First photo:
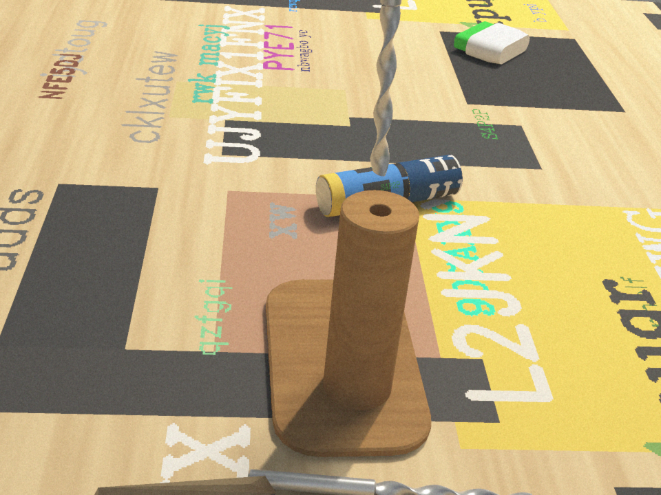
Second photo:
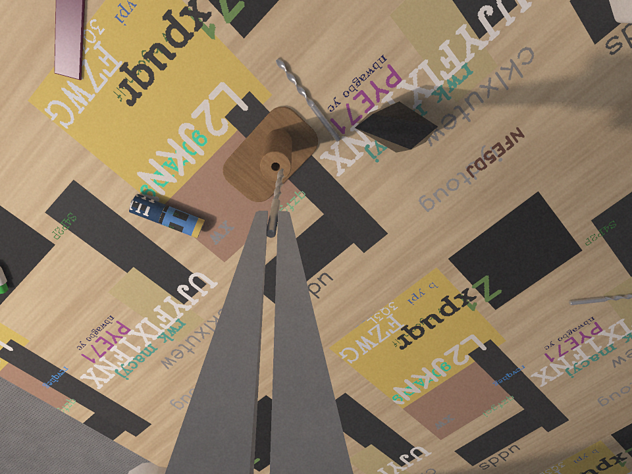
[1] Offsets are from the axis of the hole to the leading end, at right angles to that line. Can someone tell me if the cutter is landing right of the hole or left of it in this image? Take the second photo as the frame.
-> It's landing right of it.
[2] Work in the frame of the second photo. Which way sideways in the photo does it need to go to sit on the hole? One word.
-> left
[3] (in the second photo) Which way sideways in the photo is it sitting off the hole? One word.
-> right
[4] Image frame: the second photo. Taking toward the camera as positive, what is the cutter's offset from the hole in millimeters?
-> 1 mm
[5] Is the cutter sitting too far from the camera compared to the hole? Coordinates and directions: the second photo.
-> No
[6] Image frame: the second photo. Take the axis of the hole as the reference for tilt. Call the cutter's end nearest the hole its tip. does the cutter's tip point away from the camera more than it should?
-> no
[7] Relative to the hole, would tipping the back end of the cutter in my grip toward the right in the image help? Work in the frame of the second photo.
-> Yes
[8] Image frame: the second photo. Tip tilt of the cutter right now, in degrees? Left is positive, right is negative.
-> -2°
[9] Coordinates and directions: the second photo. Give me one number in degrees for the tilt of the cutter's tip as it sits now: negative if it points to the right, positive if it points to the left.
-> -2°
